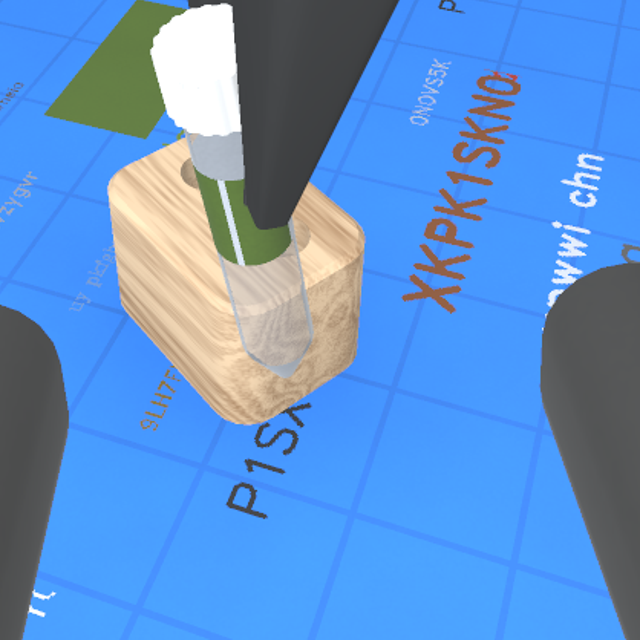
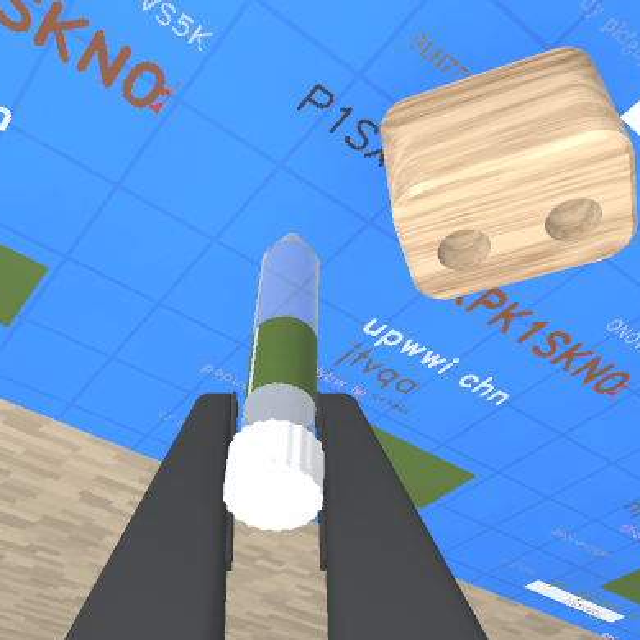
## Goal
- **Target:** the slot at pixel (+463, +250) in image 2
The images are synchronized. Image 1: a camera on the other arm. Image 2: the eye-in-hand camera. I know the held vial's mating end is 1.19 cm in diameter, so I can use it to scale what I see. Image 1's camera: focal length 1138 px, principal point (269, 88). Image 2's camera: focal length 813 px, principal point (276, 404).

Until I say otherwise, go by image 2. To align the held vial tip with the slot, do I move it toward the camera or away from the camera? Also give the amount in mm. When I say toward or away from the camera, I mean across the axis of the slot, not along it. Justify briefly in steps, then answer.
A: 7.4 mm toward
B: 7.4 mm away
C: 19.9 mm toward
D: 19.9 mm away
Image 2: leading end at (292, 239), slot at (463, 250)
Image 1: leading end at (285, 370), slot at (280, 235)
Let g be the gap along the axis, d the offset away from image 2's camera, and s the offset to the right in image 2
s ≈ -37.8 mm
In image 2 it looks -11.4 mm out along the axis: 0.67 g + 0.73 d + 0.1 s = -11.4
In image 1 it looks 1.2 mm across the axis (right is positive): 0.87 d - 0.49 s = 1.2
Solving: g = 10.3 mm, d = -19.9 mm
So: D

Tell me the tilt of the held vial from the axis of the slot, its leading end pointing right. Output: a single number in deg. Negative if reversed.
1

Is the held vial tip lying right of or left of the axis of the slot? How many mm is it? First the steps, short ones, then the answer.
Leading end at (292, 239), slot at (463, 250)
Gap along the axis ≈ 10.5 mm
Pushed straight in, it lands at (291, 208)
Its miss has a component of 165.7 px left
Scale that way ≈ 4.39 px/mm
Offset = 165.7 / 4.39 = 37.7 mm
So: left, 37.7 mm

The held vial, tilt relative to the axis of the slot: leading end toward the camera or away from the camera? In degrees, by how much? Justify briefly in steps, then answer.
Leading end at (292, 239)
50 mm back along its center line: (281, 390)
If it were straight, that would be at (295, 422)
The difference has a component of 30.8 px toward the camera
At about 3.66 px/mm, that's 30.8 / 3.66 = 8.4 mm
Its tail end leans asin(8.4 / 50) = 10° that way, so its leading end points away from the camera
So: away, 10°
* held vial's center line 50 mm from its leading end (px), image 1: (239, 173)
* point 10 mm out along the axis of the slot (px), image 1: (280, 199)
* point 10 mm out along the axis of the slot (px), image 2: (470, 279)
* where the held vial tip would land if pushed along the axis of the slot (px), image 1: (285, 408)

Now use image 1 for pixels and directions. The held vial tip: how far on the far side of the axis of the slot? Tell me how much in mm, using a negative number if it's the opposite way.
-42.6

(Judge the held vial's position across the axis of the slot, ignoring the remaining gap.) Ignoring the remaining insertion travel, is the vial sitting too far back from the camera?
No.
